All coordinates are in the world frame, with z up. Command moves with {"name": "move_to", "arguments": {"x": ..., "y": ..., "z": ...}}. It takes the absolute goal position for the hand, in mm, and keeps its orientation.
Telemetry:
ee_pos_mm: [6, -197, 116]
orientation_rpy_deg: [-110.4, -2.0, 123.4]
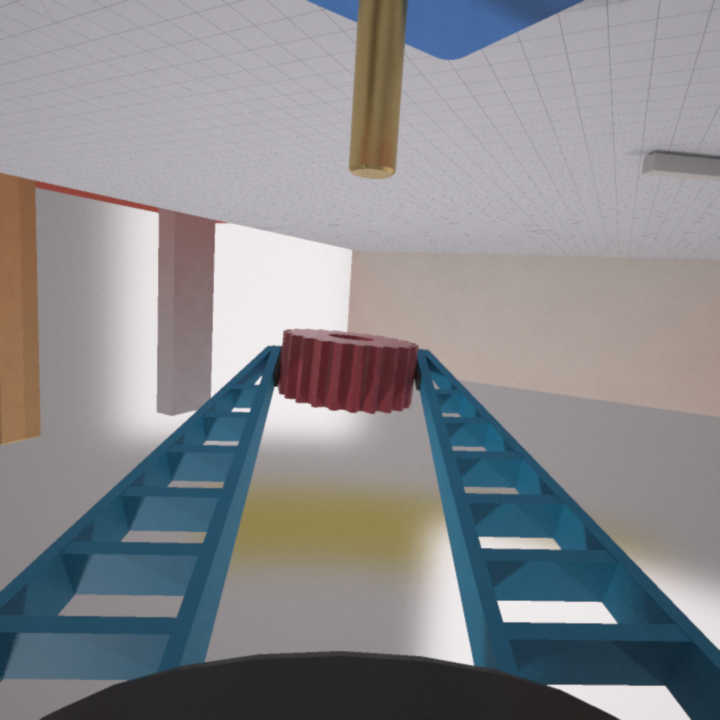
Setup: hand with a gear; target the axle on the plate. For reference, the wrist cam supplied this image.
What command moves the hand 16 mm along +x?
{"name": "move_to", "arguments": {"x": 22, "y": -197, "z": 116}}

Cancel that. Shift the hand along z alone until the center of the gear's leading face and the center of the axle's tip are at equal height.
{"name": "move_to", "arguments": {"x": 6, "y": -197, "z": 75}}
